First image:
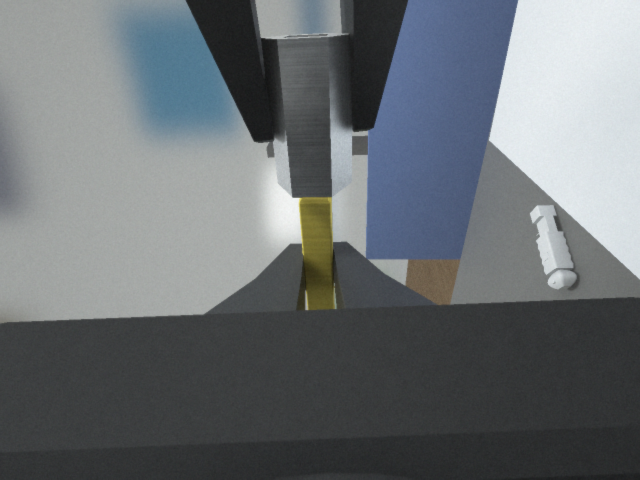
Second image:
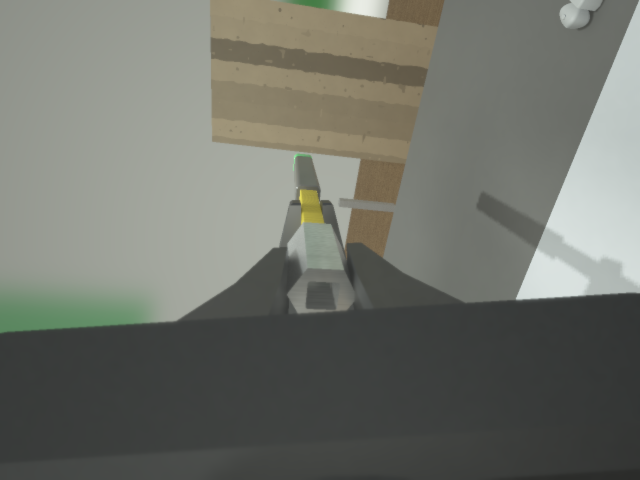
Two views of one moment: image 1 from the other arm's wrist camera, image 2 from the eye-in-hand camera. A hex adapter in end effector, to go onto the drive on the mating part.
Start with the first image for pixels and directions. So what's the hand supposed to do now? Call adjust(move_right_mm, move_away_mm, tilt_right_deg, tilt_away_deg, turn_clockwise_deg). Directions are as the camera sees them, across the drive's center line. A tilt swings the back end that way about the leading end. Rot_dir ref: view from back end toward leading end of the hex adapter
adjust(0.1, 0.0, 0, 0, 0)
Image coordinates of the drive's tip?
(315, 193)
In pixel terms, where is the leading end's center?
(314, 183)
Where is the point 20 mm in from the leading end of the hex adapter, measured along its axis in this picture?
(310, 113)
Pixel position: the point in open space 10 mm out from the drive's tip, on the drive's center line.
(313, 161)
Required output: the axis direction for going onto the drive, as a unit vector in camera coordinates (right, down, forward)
[0.04, 0.84, 0.54]
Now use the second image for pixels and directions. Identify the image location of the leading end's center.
(314, 244)
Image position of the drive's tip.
(314, 241)
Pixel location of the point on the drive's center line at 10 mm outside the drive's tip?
(316, 251)
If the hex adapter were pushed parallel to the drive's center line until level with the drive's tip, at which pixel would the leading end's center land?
(314, 241)
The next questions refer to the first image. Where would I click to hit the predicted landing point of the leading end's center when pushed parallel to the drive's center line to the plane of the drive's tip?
(315, 193)
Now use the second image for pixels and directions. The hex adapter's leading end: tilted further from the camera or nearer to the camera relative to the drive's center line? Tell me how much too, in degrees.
0.0 degrees
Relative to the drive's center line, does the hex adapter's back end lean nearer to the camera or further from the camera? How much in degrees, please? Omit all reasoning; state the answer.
0.0 degrees
